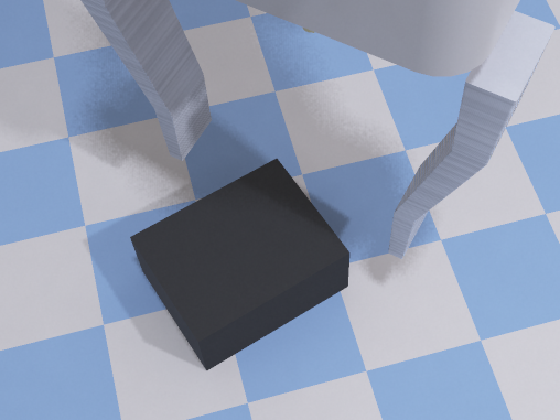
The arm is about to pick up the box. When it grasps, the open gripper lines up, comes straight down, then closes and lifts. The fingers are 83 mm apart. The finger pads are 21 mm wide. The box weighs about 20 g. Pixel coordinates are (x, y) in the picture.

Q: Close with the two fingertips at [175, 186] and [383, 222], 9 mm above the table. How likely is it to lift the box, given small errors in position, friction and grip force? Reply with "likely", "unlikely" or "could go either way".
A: unlikely
